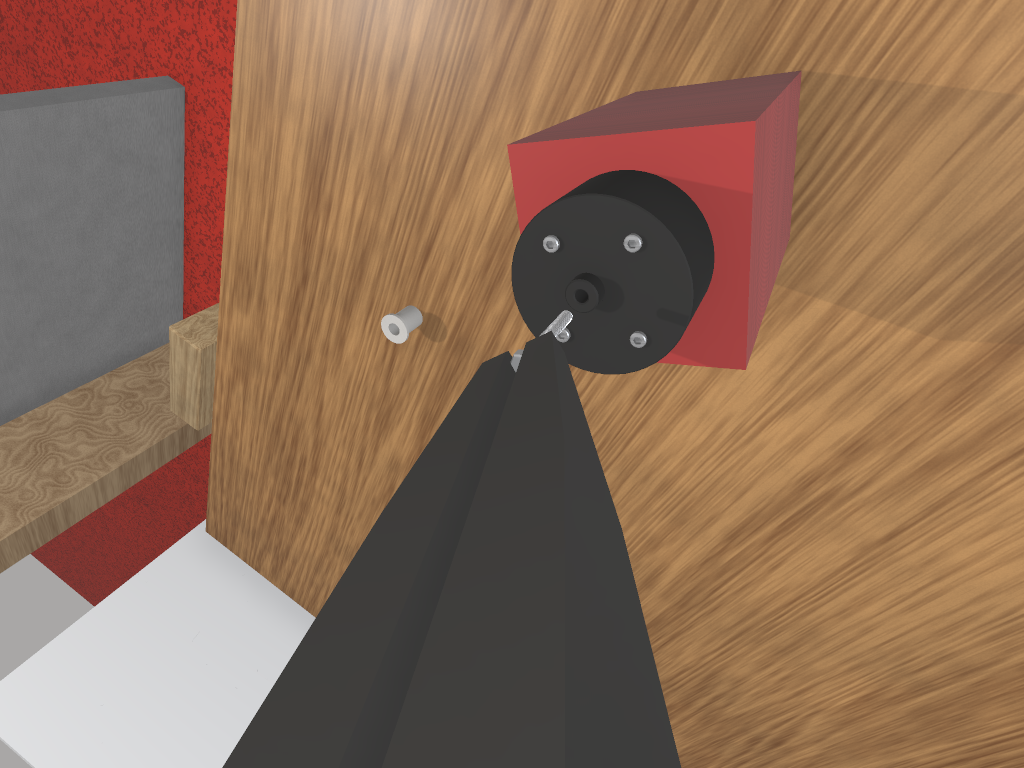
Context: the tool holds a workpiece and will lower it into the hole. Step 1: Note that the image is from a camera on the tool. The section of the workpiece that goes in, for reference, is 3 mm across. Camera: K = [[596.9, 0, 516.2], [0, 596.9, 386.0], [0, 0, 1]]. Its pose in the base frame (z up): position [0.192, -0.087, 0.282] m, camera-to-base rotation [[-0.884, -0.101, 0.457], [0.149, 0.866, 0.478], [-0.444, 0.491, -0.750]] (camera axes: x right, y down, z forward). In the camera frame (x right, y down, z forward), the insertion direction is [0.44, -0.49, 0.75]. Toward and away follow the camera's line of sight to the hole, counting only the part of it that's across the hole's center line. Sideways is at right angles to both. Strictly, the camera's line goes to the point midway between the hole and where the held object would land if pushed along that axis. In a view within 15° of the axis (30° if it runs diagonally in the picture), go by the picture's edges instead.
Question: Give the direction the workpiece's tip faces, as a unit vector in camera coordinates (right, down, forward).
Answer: [0.44, -0.49, 0.75]

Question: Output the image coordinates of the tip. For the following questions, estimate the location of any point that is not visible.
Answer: [567, 316]

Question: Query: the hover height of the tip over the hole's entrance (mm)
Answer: 11 mm

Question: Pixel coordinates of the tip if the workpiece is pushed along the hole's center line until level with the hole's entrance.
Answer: [583, 298]

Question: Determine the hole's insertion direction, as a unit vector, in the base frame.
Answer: [0.00, 0.00, -1.00]

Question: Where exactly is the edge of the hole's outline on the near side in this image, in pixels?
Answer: [585, 292]

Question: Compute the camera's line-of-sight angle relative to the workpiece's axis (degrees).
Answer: 33 deg

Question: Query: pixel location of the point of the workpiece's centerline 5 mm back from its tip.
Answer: [558, 325]

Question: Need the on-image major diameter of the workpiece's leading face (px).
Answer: 13 px

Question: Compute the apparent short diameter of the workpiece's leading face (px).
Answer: 11 px

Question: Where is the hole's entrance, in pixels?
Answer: [581, 296]

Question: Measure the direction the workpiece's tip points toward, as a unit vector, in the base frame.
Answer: [0.00, 0.00, -1.00]

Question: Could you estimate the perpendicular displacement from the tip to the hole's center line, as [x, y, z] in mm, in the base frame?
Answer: [0.7, -0.3, 0.0]

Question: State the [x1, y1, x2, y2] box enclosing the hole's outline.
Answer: [574, 290, 587, 303]

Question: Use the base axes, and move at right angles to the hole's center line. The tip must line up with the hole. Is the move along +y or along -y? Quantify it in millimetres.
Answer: 0 mm
